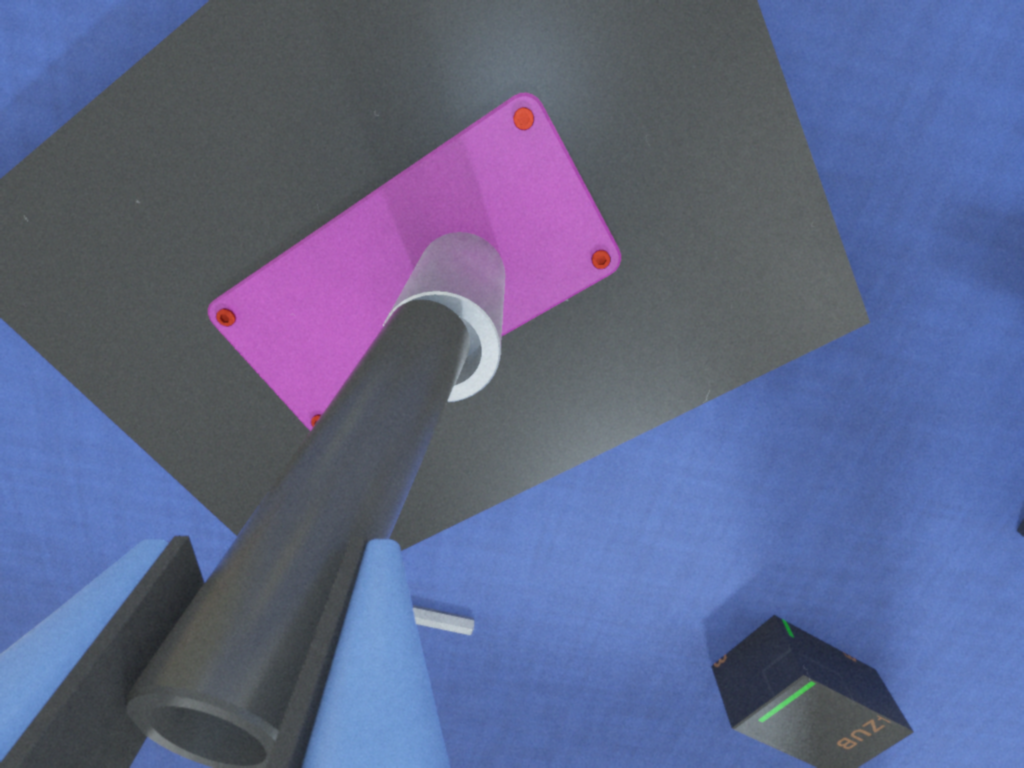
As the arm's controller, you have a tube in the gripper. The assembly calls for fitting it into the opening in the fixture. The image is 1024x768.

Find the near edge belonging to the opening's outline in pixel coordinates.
(452, 312)

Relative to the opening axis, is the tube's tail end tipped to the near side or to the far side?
Far side

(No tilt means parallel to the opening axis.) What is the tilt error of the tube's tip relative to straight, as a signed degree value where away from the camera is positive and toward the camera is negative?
-11°

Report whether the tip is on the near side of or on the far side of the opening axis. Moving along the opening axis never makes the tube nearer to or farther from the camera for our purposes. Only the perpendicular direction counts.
Near side

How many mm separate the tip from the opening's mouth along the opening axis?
3.0 mm

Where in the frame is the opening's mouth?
(440, 350)

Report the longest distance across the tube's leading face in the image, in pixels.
86

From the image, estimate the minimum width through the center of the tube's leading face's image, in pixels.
69

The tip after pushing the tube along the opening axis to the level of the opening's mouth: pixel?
(430, 331)

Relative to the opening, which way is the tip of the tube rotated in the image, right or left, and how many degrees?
Right, 6 degrees

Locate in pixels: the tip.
(428, 337)

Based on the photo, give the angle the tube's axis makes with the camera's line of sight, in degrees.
36
